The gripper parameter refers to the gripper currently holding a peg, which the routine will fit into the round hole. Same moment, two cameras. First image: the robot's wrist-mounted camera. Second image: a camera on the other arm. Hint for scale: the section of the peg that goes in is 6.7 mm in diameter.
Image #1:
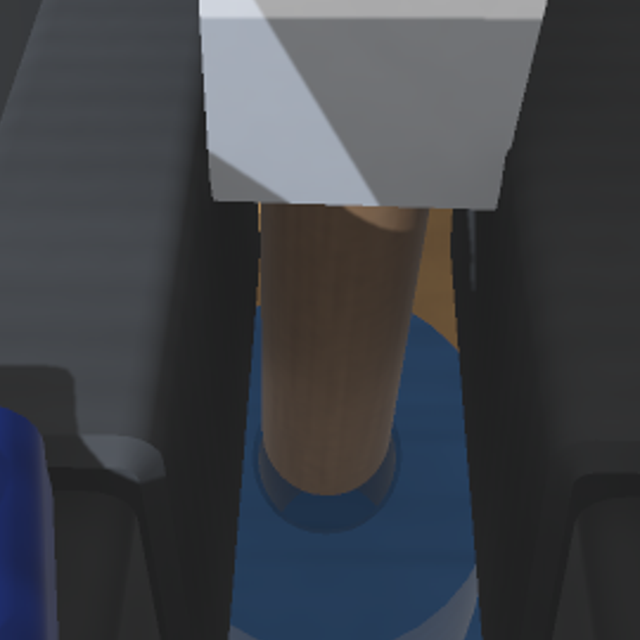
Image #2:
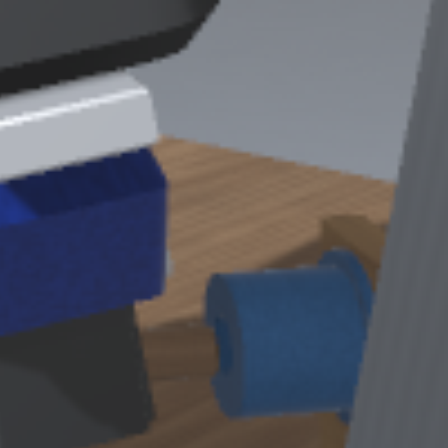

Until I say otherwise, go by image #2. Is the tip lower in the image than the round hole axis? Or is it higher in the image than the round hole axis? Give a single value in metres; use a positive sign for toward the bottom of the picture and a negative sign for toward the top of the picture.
+0.0006
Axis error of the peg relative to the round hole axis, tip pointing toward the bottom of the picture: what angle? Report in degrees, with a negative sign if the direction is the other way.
+1
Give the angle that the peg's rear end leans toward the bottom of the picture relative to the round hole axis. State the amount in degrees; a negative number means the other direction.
-1
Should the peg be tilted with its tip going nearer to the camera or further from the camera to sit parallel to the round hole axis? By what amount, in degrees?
3° further
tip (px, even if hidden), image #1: [326, 431]
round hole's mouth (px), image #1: [327, 452]
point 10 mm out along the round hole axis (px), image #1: [323, 369]
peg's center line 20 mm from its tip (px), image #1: [342, 232]
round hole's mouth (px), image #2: [223, 345]
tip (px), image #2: [214, 351]
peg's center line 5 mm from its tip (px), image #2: [175, 353]
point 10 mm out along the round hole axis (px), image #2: [146, 351]
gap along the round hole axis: 0.0012 m
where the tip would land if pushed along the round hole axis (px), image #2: [223, 350]
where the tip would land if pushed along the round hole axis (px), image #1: [326, 440]
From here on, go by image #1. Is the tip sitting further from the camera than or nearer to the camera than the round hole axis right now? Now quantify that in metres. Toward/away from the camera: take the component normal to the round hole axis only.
0.0006 m further
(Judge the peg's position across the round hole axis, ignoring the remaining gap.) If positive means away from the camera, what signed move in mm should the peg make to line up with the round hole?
-0.6 mm
